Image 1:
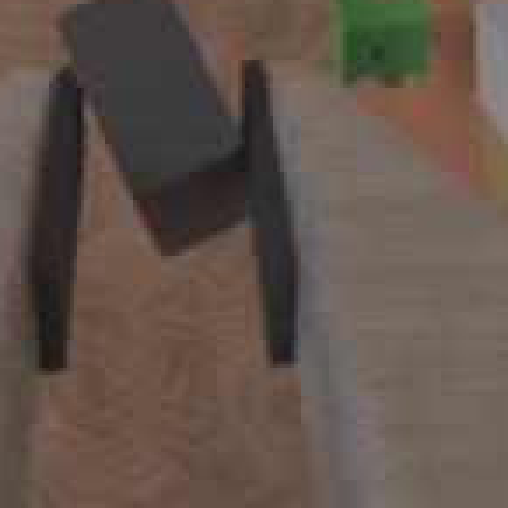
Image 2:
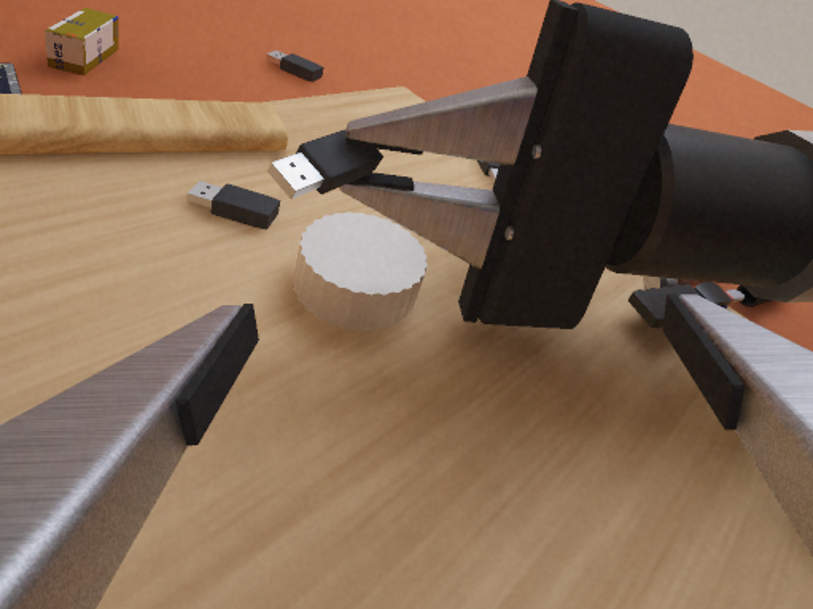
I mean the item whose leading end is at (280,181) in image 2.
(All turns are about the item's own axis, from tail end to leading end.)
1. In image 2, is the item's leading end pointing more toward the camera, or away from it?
toward
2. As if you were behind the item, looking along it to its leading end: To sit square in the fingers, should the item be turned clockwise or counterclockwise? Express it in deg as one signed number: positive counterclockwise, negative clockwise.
-24
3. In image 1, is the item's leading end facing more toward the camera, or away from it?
away
